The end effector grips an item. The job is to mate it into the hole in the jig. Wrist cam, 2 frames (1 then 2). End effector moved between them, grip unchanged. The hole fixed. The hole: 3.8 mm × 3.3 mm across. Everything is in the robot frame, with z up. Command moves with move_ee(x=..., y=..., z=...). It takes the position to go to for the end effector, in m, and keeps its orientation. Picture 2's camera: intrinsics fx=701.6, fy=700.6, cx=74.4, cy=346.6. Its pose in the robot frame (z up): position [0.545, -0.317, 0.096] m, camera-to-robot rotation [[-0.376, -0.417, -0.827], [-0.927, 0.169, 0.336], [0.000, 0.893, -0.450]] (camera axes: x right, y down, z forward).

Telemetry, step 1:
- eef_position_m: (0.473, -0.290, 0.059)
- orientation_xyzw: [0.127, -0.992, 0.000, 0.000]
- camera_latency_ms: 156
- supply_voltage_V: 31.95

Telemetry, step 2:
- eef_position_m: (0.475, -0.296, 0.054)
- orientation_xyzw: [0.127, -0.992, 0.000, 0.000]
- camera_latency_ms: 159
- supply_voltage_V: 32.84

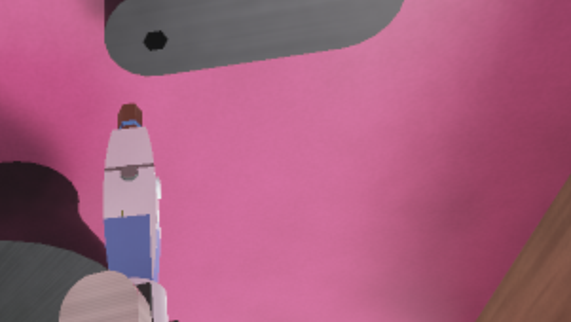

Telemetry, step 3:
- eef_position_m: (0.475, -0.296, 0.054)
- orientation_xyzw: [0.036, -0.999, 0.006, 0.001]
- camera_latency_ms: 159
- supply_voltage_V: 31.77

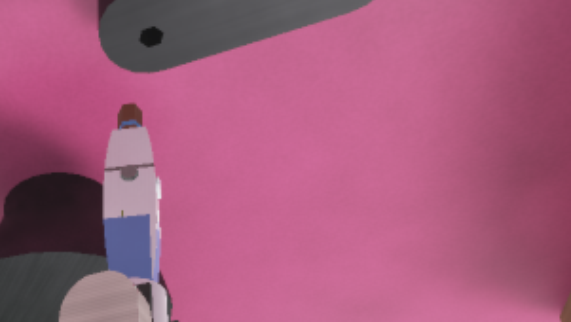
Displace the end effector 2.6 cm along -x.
move_ee(x=0.449, y=-0.296, z=0.054)
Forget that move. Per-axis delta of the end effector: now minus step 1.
(0.002, -0.006, -0.005)
